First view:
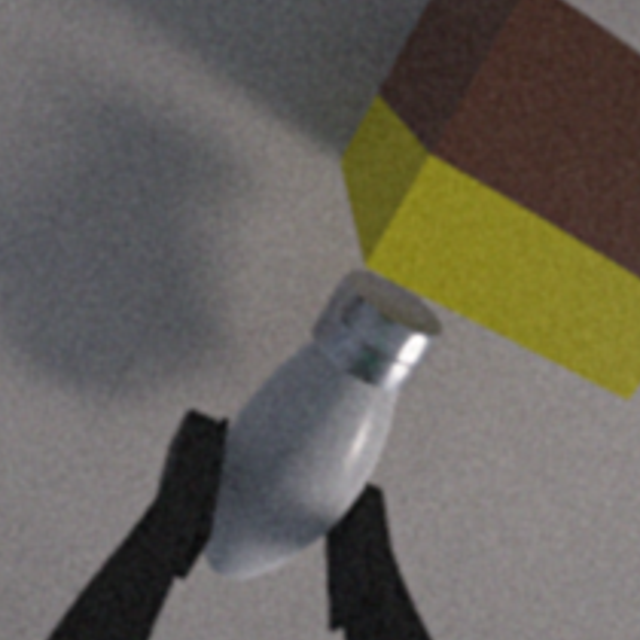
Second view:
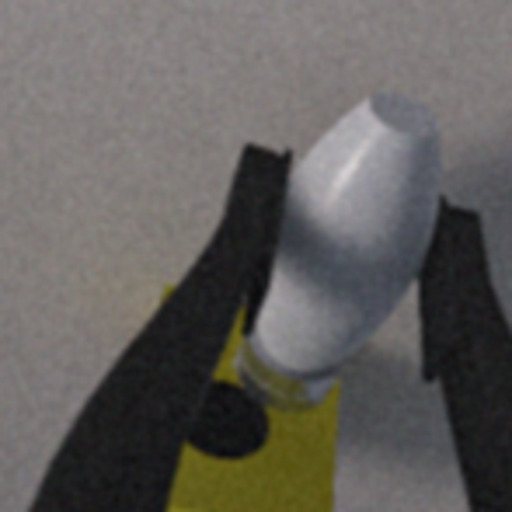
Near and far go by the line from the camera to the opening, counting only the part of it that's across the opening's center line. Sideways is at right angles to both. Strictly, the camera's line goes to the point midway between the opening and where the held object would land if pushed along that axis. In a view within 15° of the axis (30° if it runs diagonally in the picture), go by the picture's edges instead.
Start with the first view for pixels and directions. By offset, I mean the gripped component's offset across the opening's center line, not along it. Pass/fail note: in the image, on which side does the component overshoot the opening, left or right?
Left
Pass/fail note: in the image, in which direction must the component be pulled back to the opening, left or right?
Right
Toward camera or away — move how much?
2.3 mm toward the camera.
